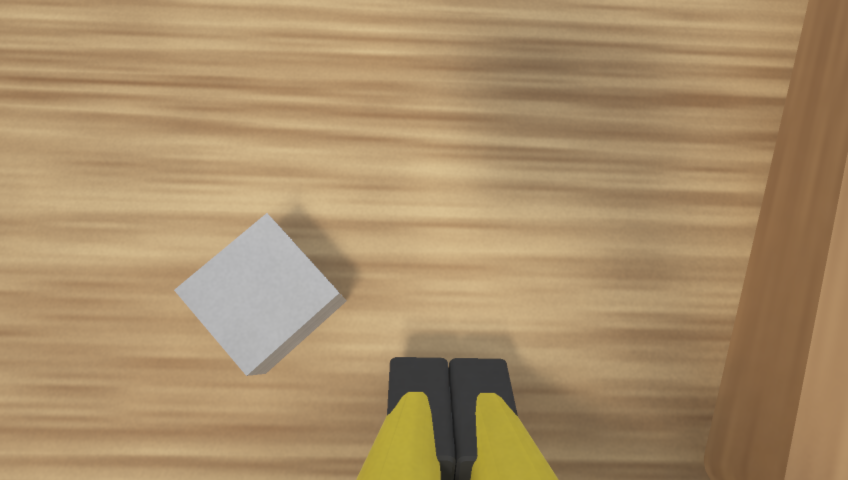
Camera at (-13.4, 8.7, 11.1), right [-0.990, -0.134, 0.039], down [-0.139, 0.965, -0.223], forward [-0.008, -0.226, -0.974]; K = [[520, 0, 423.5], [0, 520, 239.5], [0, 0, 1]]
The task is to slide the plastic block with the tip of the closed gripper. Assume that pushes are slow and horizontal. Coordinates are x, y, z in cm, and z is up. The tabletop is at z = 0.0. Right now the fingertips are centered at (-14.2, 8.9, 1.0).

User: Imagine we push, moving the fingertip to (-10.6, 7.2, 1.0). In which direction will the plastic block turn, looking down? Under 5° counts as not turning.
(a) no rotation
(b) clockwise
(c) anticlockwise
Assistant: c
